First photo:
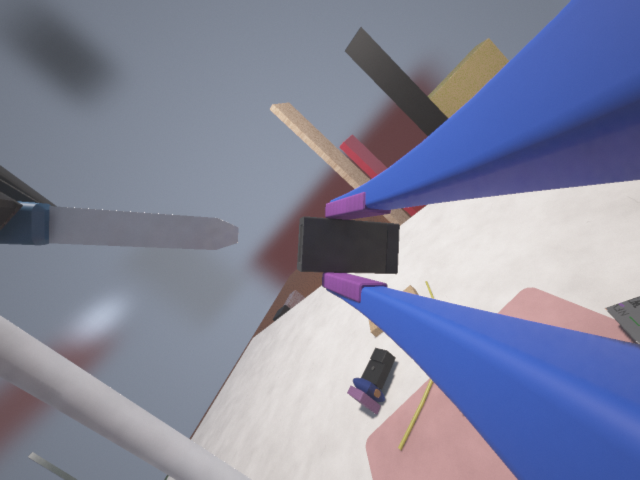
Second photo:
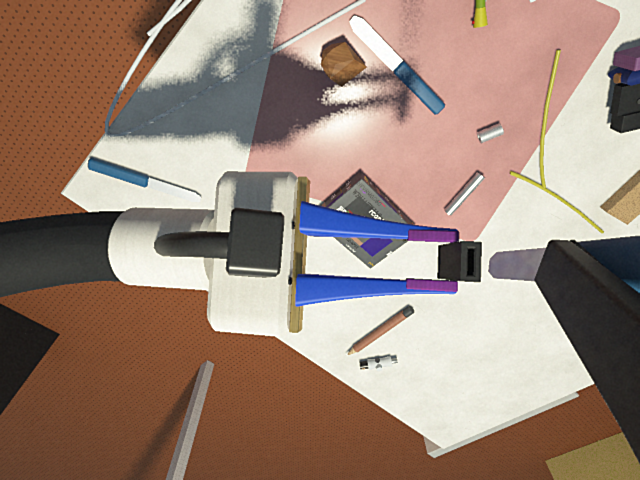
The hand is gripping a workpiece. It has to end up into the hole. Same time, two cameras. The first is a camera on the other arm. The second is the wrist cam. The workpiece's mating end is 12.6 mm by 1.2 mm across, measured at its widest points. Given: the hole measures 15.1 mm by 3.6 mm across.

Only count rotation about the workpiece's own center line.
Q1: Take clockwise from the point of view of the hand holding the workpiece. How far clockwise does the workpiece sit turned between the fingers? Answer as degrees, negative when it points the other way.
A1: 4
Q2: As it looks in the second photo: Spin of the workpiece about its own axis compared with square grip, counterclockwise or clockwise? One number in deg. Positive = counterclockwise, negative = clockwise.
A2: -4
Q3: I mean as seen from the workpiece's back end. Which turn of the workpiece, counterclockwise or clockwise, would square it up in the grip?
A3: counterclockwise
